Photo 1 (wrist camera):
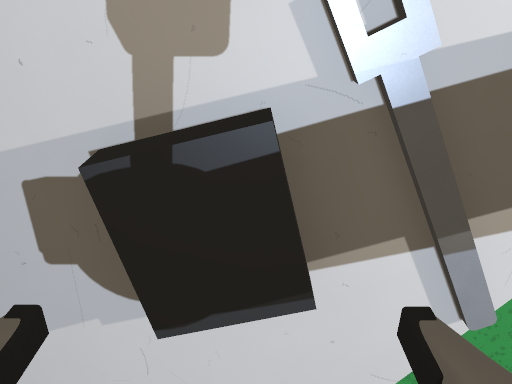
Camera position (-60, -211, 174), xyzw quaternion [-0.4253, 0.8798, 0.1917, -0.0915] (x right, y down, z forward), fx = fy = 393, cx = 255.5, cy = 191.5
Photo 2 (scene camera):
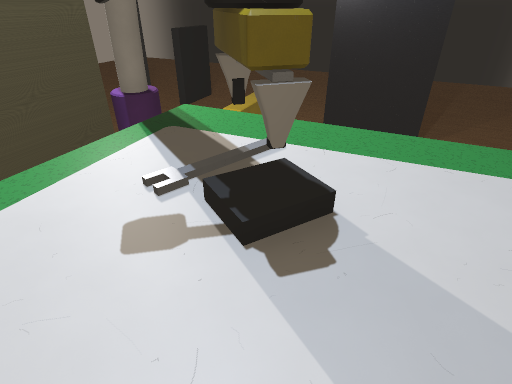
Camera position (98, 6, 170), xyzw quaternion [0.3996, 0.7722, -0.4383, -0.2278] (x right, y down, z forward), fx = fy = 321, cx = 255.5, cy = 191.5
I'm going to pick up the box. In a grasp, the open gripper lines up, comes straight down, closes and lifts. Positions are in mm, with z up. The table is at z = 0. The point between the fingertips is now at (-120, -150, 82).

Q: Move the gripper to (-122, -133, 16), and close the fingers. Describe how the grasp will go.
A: It's held firmly, and lifts cleanly.

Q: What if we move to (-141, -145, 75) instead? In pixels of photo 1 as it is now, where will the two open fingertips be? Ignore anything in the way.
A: (95, 349) and (409, 351)

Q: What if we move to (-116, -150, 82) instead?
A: (35, 310) and (392, 312)
